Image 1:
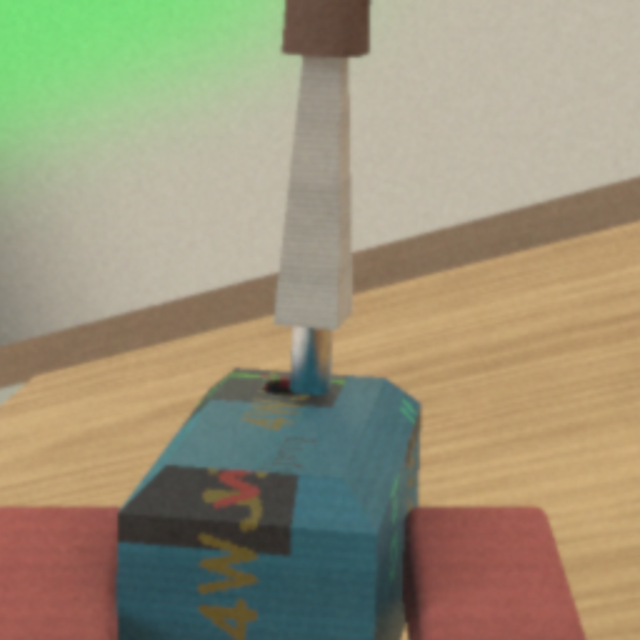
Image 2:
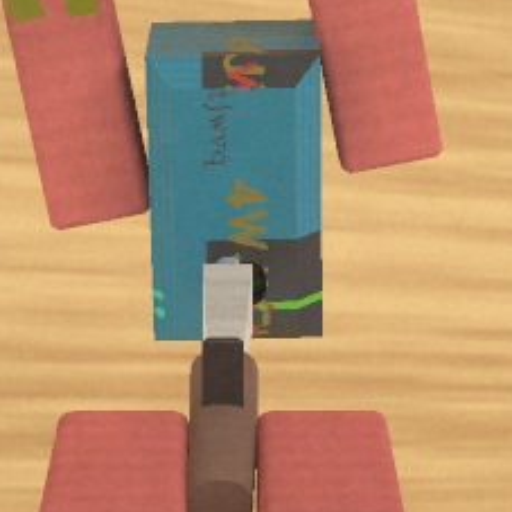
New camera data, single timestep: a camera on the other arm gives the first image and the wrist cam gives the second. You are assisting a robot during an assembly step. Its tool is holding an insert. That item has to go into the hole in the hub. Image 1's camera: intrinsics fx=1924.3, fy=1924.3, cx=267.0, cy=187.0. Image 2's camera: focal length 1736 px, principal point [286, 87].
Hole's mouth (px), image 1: [287, 386]
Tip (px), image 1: [310, 389]
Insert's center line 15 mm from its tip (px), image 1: [320, 167]
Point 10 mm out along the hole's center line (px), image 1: [289, 242]
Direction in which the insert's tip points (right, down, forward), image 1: [-0.04, 0.99, 0.13]
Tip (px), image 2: [228, 275]
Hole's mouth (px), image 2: [248, 284]
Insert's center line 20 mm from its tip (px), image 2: [224, 381]
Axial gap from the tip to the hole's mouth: 0 mm
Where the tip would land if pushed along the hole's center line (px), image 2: [228, 274]
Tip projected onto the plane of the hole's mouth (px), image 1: [310, 392]

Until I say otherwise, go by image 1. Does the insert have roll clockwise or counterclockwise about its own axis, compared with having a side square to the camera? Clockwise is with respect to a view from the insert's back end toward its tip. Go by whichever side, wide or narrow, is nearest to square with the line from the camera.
Clockwise

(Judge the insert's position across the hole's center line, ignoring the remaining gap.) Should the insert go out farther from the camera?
Yes

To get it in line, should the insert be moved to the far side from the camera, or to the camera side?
To the far side from the camera, 1 mm.

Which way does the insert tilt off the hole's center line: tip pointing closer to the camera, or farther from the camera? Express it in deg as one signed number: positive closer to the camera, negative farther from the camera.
3

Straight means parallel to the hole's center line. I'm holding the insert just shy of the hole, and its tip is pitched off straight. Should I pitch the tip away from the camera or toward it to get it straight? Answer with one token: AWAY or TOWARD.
AWAY

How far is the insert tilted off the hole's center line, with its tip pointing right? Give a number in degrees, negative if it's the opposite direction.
-1

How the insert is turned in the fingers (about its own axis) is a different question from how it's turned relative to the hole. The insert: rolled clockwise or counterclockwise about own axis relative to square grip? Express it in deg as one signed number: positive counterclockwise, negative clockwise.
0
